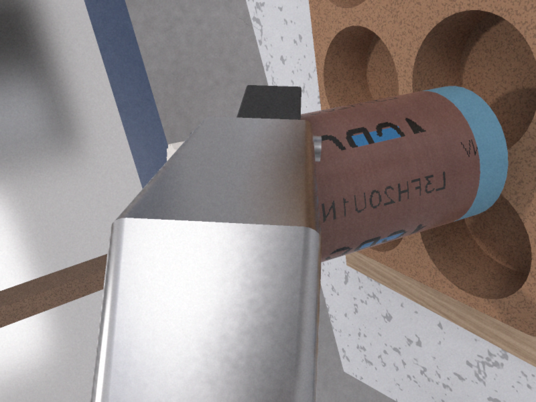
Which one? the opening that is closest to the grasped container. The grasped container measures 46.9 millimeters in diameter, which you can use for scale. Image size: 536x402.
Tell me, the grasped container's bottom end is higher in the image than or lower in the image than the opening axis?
Lower
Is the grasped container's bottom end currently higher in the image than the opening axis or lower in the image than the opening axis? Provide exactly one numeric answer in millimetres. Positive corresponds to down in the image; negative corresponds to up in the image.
20.7
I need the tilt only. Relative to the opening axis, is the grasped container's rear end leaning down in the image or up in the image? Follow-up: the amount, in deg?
Up, 5°
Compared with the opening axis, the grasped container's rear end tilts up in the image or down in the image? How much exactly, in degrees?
Up, 5°
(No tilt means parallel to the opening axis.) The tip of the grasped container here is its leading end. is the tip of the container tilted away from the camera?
no
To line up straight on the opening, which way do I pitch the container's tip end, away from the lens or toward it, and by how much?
Away from the lens, 7°
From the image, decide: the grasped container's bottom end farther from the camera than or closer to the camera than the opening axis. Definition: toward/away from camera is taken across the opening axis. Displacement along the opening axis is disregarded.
Farther
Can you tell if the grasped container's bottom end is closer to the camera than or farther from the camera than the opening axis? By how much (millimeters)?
Farther, 2.9 mm
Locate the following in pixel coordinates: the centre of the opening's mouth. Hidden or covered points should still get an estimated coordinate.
(467, 88)
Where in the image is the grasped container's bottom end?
(458, 151)
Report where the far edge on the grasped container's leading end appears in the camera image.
(421, 160)
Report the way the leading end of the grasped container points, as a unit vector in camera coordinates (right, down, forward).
[0.92, -0.23, 0.31]
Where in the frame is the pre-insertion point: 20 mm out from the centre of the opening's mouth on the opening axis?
(428, 99)
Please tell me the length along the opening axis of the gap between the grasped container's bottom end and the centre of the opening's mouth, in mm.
10.7 mm
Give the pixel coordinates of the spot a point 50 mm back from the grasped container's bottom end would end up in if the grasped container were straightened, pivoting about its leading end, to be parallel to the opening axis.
(350, 191)
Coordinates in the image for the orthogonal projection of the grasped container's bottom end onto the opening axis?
(447, 93)
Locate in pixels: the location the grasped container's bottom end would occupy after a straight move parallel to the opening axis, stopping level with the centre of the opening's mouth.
(478, 143)
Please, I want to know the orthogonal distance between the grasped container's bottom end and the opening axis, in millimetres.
20.9 mm
